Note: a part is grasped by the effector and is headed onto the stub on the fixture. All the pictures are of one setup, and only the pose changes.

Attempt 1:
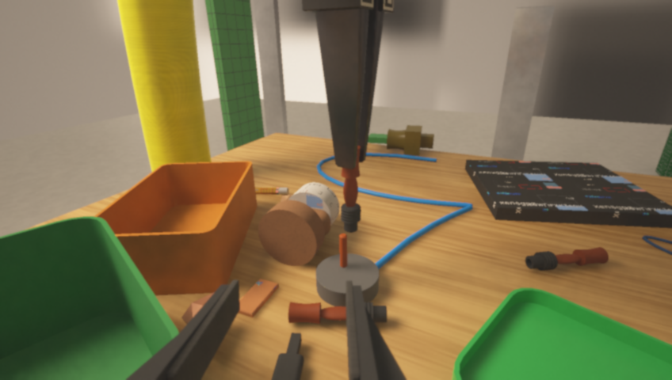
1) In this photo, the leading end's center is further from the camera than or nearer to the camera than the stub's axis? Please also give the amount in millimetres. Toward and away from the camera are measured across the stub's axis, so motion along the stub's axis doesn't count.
Further, 6 mm
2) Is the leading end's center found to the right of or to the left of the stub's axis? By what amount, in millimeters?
Right, 6 mm
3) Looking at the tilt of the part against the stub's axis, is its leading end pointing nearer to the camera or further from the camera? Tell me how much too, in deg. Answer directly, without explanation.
0°

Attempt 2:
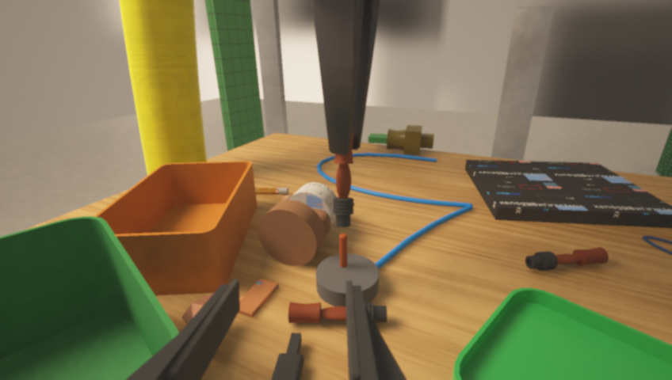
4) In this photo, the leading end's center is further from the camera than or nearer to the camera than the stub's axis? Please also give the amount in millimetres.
Nearer, 8 mm
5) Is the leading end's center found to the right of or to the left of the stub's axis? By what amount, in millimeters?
0 mm
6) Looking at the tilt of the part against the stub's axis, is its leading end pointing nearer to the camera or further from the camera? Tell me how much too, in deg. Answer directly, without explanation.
Nearer, 17°

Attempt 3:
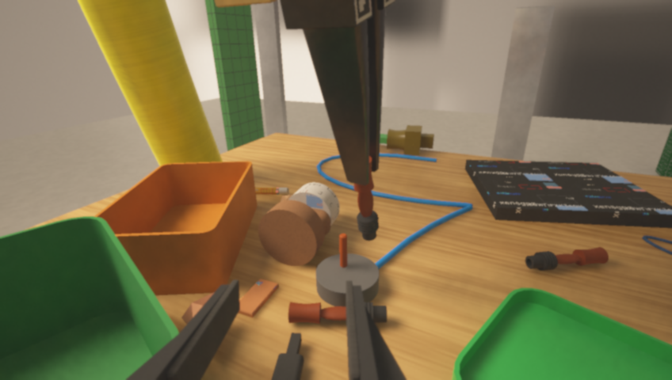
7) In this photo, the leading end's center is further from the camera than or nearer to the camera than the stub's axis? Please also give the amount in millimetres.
Nearer, 3 mm
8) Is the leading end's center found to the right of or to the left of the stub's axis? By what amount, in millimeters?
Right, 19 mm
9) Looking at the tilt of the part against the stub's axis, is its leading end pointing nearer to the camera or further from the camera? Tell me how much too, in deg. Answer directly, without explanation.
Further, 12°

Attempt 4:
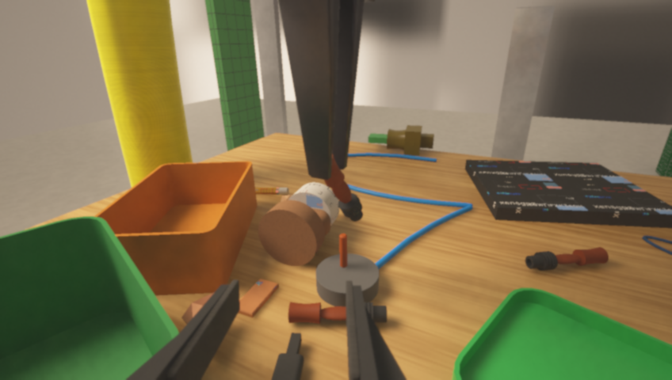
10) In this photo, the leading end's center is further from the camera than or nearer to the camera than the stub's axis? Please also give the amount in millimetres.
Further, 4 mm
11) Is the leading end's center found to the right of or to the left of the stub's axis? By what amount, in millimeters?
Right, 10 mm
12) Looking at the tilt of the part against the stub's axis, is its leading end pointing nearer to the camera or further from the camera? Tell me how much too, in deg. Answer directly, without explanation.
Further, 28°
